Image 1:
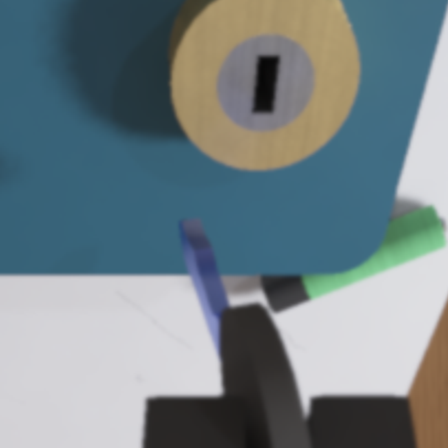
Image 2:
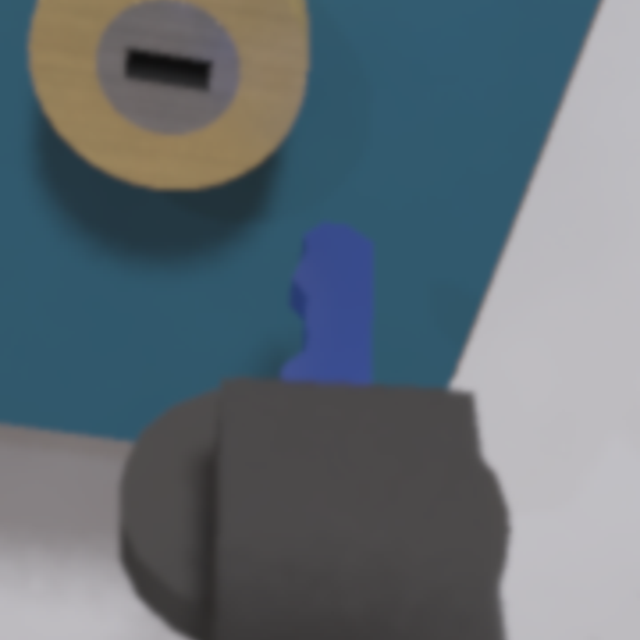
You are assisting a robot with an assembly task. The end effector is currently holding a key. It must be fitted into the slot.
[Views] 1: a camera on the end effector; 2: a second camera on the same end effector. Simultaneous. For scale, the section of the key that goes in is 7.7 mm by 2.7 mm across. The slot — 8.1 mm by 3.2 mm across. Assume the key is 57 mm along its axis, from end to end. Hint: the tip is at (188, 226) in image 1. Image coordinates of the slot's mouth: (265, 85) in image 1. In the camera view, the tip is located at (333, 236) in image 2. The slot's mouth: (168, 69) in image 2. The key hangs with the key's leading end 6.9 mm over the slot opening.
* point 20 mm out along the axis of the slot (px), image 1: (284, 167)
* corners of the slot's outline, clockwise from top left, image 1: (257, 54), (280, 55), (273, 113), (251, 113)
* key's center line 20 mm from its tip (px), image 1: (217, 307)
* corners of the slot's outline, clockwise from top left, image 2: (126, 46), (213, 61), (208, 92), (123, 77)
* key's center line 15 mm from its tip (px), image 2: (327, 315)
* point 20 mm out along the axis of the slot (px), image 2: (149, 193)
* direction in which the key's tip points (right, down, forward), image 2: [0.09, -0.66, 0.74]
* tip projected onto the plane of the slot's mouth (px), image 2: (333, 195)
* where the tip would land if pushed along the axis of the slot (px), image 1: (185, 198)
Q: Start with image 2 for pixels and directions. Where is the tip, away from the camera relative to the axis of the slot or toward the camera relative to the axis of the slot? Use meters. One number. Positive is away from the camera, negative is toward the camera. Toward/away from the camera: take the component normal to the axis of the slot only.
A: 0.0126
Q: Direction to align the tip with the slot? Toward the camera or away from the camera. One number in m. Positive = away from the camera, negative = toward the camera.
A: -0.0126
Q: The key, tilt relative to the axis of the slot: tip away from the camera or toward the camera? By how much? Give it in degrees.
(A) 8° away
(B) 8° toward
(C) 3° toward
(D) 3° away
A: A
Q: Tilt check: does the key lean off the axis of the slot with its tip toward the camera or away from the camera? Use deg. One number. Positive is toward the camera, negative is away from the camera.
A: -8
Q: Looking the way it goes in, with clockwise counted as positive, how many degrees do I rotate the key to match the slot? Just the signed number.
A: +5
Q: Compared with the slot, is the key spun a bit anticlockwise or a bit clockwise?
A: anticlockwise
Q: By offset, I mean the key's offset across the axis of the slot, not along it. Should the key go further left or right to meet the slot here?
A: left
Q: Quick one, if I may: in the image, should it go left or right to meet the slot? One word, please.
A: left
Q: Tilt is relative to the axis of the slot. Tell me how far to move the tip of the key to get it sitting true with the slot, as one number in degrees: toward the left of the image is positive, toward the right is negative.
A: 3°
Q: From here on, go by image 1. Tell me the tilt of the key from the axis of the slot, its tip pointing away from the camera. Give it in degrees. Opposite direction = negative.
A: 3
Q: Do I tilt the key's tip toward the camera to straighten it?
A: Yes.
